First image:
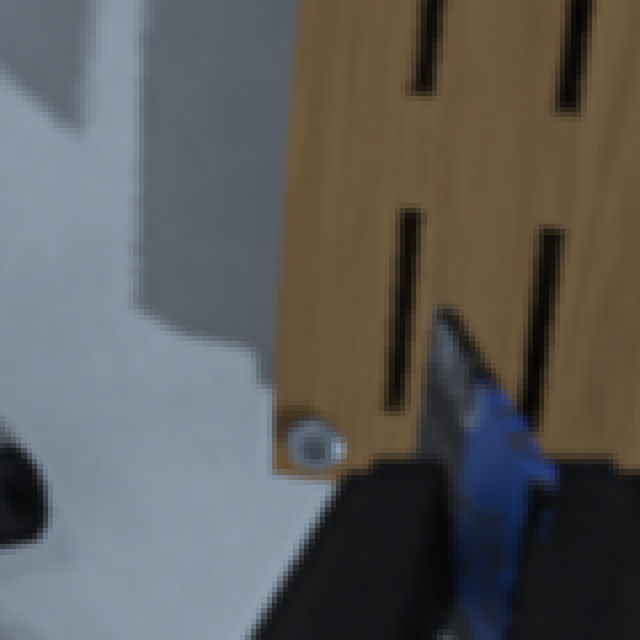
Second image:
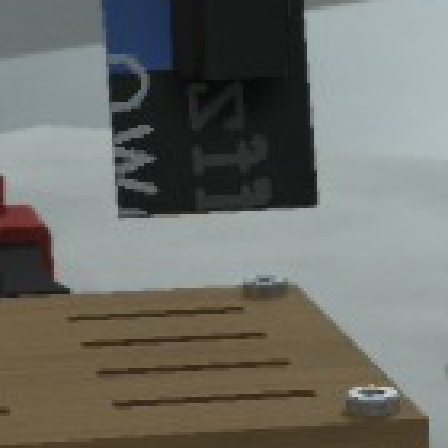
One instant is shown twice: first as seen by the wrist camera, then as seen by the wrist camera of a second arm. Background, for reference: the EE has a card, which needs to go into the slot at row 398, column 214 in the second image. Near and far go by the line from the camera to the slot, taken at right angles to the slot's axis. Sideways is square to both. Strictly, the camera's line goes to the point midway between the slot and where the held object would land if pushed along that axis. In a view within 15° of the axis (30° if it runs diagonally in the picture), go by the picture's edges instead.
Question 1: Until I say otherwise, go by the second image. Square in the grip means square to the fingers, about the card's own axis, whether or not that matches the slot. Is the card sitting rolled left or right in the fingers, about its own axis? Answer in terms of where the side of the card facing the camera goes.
Left
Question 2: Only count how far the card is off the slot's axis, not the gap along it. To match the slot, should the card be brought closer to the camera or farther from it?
Closer
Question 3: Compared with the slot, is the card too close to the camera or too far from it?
Too far
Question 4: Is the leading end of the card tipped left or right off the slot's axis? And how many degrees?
Right, 3.5°
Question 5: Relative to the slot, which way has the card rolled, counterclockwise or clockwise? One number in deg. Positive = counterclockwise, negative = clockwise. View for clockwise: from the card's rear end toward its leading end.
-2.5
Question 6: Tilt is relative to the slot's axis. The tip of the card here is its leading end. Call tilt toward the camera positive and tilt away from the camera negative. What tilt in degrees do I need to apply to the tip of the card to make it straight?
-20.2°
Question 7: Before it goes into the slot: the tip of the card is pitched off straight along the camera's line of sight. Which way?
Toward the lens
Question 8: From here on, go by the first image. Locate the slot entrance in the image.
(401, 314)
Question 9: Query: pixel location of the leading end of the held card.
(427, 420)
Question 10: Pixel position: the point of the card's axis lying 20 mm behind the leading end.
(478, 527)
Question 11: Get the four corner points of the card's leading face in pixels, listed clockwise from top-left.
(432, 305), (454, 306), (423, 525), (403, 525)
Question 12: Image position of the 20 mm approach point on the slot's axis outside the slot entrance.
(367, 387)
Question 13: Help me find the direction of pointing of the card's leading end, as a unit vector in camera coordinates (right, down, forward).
[-0.32, -0.28, 0.91]
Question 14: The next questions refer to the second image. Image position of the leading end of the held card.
(218, 211)
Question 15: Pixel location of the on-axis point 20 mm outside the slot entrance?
(211, 232)
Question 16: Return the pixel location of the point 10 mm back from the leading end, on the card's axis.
(212, 127)
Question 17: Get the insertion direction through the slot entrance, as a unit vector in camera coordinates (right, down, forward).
[0.01, 0.91, 0.42]
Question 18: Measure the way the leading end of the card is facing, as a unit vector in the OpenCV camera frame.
[0.08, 0.99, 0.08]
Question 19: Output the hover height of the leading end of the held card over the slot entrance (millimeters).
21 mm
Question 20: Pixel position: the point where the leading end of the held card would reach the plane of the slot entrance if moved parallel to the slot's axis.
(221, 385)
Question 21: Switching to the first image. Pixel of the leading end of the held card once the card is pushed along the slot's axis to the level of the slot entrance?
(455, 338)
